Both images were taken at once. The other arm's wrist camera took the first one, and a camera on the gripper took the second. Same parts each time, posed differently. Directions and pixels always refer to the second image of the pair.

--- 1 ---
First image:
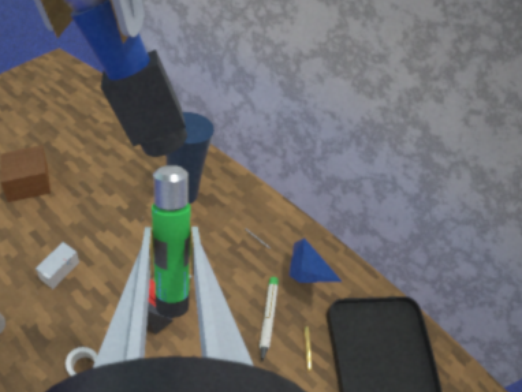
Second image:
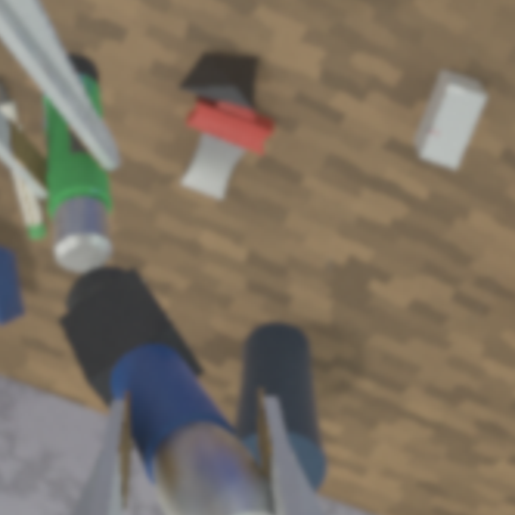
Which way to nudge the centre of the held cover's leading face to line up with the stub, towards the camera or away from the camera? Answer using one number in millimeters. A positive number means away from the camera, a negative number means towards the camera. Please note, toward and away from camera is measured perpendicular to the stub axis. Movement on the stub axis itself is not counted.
-4.1
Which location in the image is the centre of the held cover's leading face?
[103, 299]
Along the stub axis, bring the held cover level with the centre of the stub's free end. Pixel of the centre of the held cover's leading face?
[100, 266]
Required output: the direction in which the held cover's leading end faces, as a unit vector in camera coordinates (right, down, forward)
[-0.35, -0.57, 0.74]

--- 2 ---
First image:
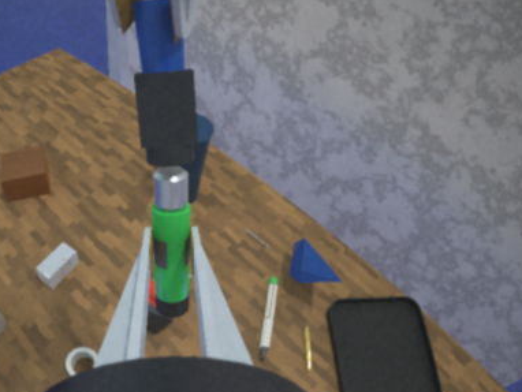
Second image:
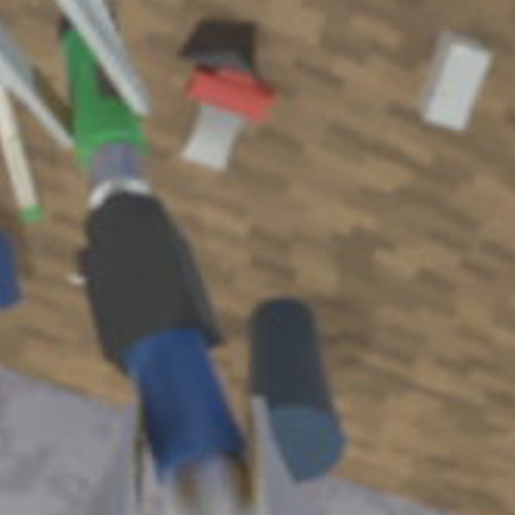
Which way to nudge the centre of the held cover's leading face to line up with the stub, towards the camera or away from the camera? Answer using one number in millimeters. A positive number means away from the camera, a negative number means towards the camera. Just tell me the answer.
0.0
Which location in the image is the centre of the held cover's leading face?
[124, 220]
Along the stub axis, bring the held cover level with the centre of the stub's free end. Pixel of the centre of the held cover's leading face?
[121, 206]
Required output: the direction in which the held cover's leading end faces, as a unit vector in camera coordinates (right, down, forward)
[-0.28, -0.87, 0.40]

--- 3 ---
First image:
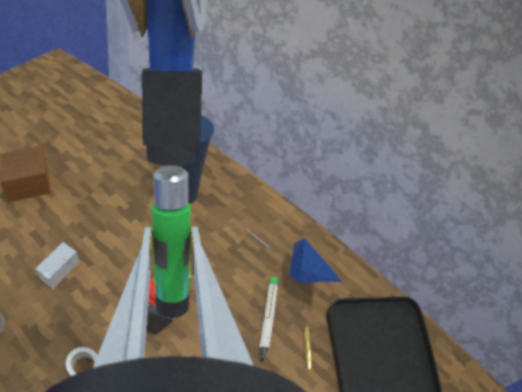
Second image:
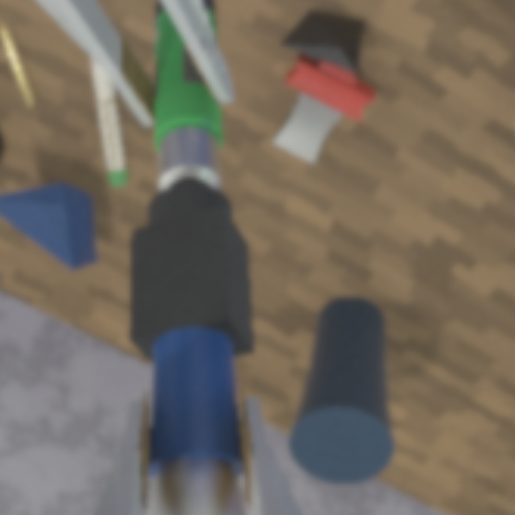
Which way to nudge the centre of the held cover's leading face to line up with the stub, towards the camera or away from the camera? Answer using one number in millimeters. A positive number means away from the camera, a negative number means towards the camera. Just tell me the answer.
-0.1
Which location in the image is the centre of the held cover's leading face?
[189, 209]
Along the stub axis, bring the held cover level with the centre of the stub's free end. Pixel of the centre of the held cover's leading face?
[189, 192]
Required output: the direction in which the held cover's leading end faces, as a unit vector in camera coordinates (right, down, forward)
[-0.02, -0.92, 0.40]

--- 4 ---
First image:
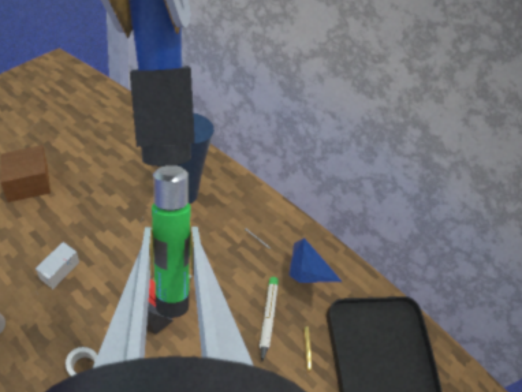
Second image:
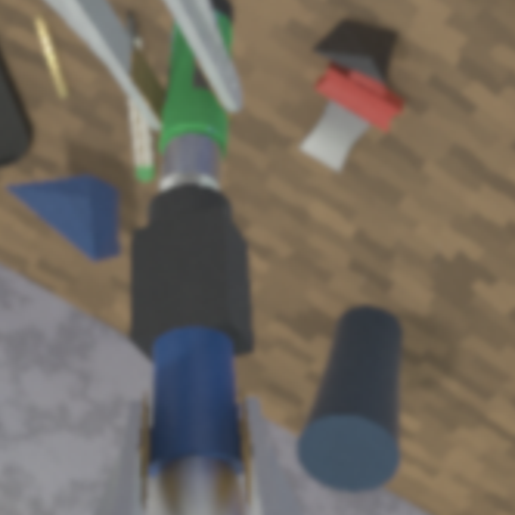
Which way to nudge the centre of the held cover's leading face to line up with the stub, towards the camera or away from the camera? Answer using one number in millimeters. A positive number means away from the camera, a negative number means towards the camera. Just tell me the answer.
+3.2
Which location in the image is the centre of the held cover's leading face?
[189, 209]
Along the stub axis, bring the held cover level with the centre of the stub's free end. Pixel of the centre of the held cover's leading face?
[191, 190]
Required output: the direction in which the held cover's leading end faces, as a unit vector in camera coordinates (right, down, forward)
[-0.02, -0.92, 0.40]

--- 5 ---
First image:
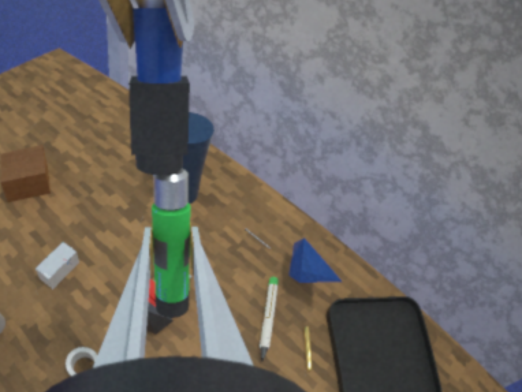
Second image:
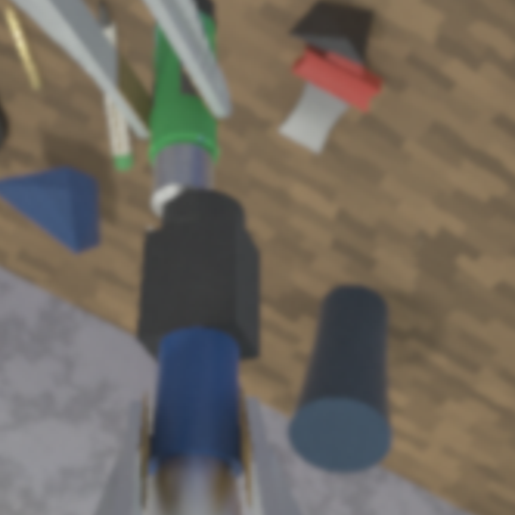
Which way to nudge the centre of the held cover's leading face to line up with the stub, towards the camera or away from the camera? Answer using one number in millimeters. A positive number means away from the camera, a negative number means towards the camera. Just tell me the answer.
+0.1
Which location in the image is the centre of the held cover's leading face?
[204, 215]
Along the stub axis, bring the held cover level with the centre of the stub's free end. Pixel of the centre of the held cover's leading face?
[203, 209]
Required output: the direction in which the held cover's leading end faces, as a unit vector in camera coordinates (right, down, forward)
[0.03, -0.90, 0.44]

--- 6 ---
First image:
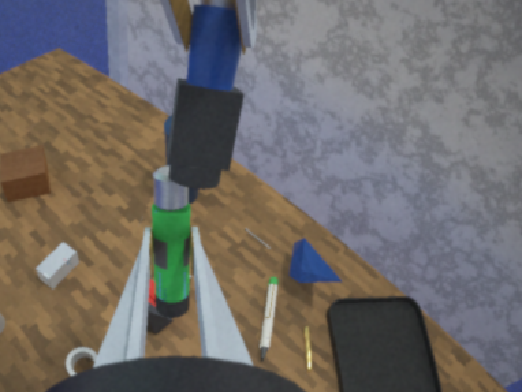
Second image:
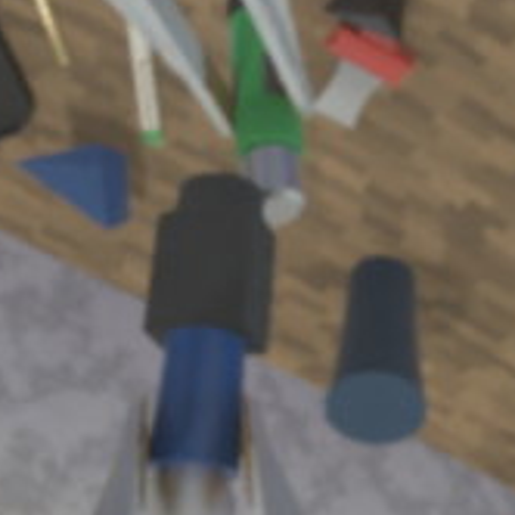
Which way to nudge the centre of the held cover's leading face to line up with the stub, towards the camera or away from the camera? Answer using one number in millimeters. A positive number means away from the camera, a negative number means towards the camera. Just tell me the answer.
+10.9
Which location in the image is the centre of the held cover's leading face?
[221, 194]
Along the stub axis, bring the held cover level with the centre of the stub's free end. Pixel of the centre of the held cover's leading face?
[221, 189]
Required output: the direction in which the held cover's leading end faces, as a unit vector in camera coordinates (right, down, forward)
[0.10, -0.95, 0.29]
